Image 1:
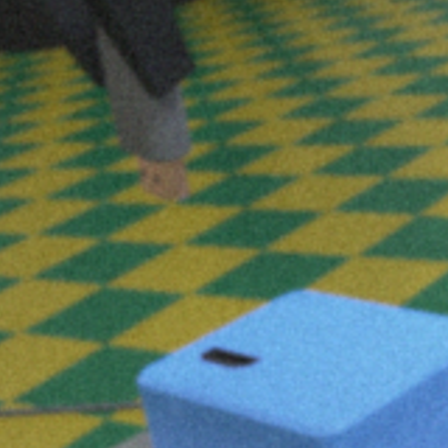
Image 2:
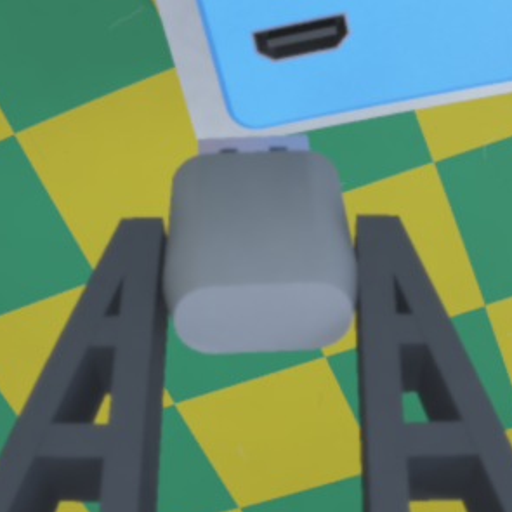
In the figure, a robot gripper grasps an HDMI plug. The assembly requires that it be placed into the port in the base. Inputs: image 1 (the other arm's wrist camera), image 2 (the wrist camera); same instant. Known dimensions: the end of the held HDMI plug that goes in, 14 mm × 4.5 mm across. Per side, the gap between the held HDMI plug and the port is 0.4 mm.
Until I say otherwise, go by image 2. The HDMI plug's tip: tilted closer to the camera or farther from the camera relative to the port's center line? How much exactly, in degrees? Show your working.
If it were straight, the HDMI plug would be seen about 26° from end-on
It's seen about 26° from end-on
Its tail end leans 26 - 26 = 0°
Final answer: 0 deg

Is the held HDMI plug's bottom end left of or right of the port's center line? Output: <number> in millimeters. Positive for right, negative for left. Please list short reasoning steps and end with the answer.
Tip at x=253, y=151, port at x=301, y=38
Gap along the axis ≈ 35.4 mm
Pushed straight in, it lands at x=260, y=55
Its miss has a component of 40.5 px left
Scale that way ≈ 6.26 px/mm
Offset = 40.5 / 6.26 = 6.5 mm
Final answer: -6.5

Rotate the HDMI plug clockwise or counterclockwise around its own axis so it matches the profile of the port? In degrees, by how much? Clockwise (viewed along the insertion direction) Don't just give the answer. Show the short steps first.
Across its tip, its midline runs from x=199, y=153 to x=307, y=149
Matched to the port, that would run from x=201, y=163 to x=305, y=139
So it's rolled about 12° clockwise
Final answer: Counterclockwise, 12 deg

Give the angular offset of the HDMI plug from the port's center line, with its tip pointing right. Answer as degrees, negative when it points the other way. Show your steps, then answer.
Tip at x=253, y=151
30 mm back along its center line: x=260, y=277
If it were straight, that would be at x=243, y=278
The difference has a component of 17.2 px right
At about 9.58 px/mm, that's 17.2 / 9.58 = 1.8 mm
Its tail end leans asin(1.8 / 30) = 3° that way, so its tip points left
Final answer: -3

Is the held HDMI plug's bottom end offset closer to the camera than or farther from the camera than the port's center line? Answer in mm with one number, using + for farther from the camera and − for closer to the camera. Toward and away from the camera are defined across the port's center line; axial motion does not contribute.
3.0

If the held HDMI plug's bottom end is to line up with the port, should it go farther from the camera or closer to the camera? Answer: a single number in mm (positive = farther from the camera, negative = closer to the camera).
-3.0

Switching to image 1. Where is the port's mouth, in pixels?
x=227, y=358

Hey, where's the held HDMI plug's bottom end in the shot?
x=164, y=193

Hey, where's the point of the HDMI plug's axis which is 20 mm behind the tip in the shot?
x=145, y=96

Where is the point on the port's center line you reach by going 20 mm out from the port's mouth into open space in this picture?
x=207, y=266

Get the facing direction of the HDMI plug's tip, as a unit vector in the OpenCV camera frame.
[0.15, 0.93, 0.33]

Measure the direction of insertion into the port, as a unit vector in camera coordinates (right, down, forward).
[0.18, 0.94, 0.28]

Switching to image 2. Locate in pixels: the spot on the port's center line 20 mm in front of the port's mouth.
x=303, y=86

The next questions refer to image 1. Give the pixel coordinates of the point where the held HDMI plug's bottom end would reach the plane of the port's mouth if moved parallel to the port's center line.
x=200, y=355

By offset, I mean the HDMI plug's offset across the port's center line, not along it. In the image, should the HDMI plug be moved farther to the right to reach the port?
Yes

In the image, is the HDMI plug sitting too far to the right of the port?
No
